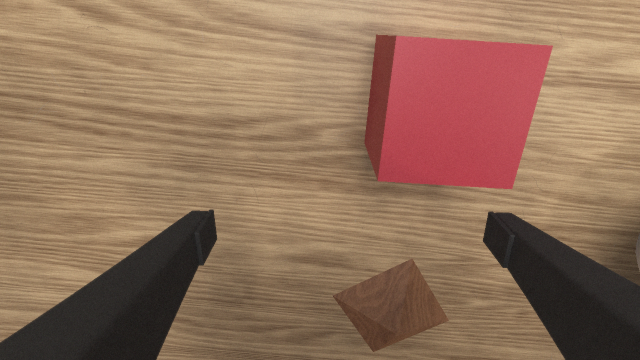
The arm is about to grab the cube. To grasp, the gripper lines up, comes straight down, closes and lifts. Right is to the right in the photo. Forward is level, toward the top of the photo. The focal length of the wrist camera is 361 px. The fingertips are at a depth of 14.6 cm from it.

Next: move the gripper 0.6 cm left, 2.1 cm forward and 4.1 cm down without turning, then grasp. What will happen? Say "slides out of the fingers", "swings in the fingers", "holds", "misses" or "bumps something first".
bumps something first

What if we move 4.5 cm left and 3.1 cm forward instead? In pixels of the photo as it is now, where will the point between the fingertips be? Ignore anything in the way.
(230, 150)

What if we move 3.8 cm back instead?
(347, 300)

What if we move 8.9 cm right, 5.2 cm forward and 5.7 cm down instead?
(525, 77)
